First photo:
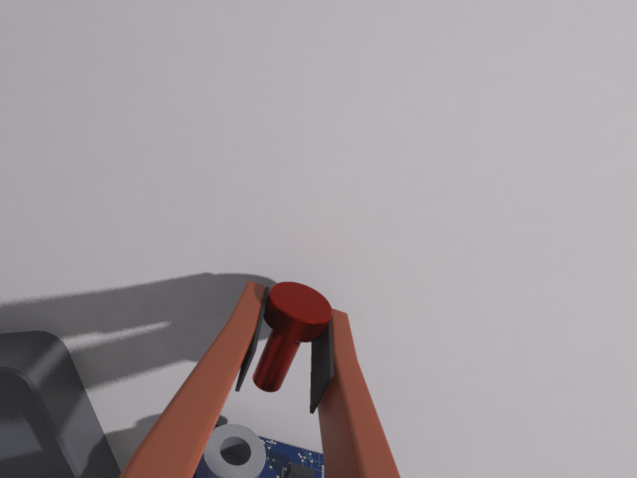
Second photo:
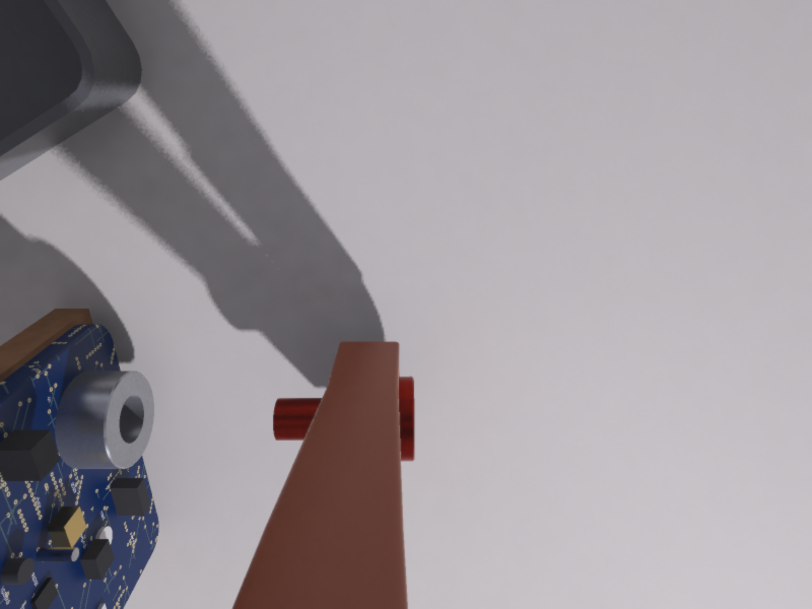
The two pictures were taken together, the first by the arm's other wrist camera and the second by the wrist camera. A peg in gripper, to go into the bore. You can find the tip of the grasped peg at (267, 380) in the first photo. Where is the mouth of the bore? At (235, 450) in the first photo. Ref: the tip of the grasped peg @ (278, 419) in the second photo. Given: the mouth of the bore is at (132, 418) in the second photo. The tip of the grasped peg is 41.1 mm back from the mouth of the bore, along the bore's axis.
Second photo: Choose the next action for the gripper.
It's lined up and straight, so guide it straight in.

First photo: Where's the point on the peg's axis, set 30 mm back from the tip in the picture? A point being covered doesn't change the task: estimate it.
(293, 318)

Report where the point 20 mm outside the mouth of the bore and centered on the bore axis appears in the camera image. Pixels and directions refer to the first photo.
(250, 417)

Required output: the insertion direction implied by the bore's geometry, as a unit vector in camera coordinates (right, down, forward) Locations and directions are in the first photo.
[-0.37, 0.85, 0.38]

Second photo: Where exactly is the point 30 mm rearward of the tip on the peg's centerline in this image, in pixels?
(384, 418)

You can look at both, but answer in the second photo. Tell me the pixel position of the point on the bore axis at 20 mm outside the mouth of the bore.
(203, 418)

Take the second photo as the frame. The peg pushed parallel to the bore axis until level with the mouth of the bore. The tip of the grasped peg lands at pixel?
(132, 419)

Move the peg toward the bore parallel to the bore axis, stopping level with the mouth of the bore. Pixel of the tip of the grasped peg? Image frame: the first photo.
(235, 450)

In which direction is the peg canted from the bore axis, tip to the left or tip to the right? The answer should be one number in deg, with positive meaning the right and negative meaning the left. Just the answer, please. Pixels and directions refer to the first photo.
0

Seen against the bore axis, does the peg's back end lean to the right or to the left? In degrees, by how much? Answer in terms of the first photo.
0°

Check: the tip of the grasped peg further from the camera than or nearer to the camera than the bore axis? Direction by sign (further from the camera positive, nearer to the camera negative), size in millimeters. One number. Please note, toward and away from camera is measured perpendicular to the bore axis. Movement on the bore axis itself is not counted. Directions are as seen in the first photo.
-0.1

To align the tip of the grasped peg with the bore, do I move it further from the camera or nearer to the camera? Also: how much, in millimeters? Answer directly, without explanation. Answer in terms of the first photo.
further, 0.1 mm
